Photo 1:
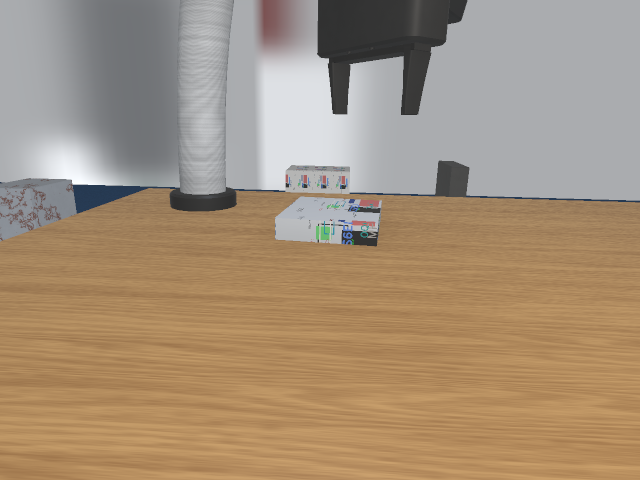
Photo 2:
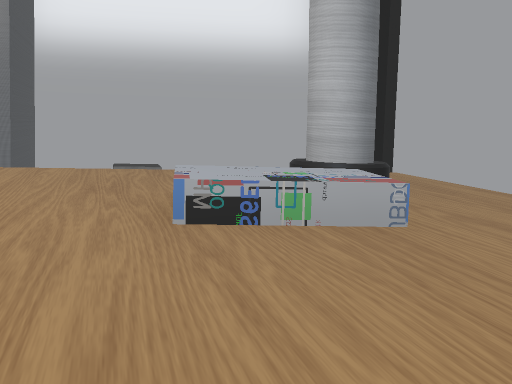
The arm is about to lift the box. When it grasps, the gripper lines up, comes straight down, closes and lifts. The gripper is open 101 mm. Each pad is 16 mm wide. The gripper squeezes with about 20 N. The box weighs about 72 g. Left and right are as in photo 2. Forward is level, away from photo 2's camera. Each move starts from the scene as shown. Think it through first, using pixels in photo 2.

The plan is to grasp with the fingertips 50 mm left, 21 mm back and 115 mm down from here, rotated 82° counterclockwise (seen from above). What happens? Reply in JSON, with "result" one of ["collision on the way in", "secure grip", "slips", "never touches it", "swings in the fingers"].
Open fingertips: (96, 194) and (204, 217)
Their height above the table: 10 mm
Way in: clear.
Between the pads: nothing. They close 4 mm to the side of it.
Answer: {"result": "never touches it"}

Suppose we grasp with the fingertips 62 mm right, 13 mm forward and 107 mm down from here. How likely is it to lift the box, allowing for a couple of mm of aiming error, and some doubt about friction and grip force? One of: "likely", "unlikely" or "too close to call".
Open fingertips: (304, 194) and (403, 184)
Their height above the table: 18 mm
Way in: clear.
The fingers overlap it by 5 mm from their tips.
They meet a corner or a slope.
That's too steep for friction to hold.
Answer: unlikely
